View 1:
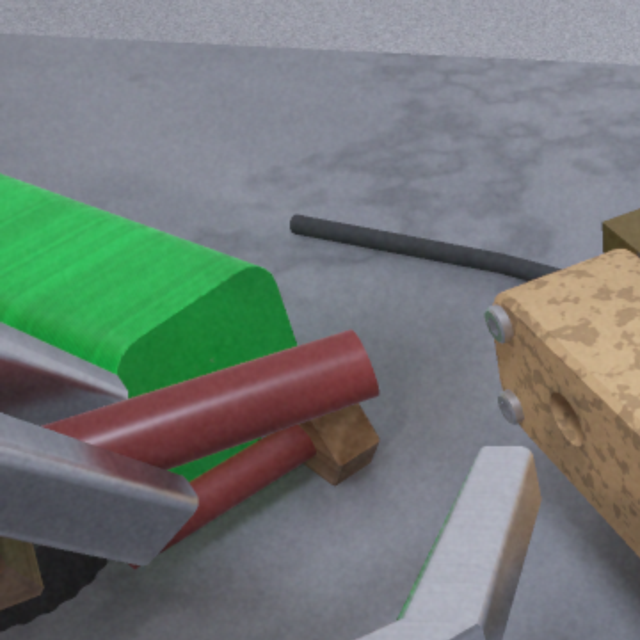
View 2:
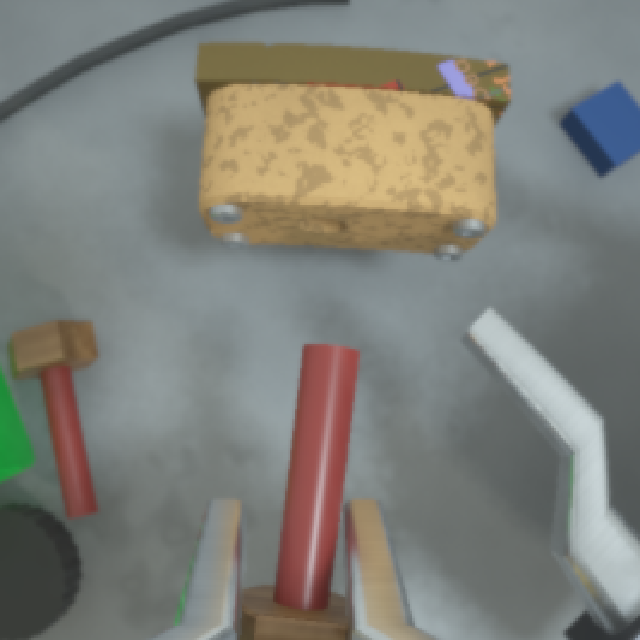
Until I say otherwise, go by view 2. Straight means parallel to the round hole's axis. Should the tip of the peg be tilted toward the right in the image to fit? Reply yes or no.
no

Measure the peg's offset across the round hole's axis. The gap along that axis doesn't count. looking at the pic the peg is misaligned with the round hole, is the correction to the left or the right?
to the left

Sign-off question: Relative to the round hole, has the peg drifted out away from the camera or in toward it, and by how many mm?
In toward the camera, 25.2 mm

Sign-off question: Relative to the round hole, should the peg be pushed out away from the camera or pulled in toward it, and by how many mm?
Out away from the camera, 25.2 mm

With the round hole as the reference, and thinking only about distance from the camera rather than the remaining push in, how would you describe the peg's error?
Closer to the camera than the target
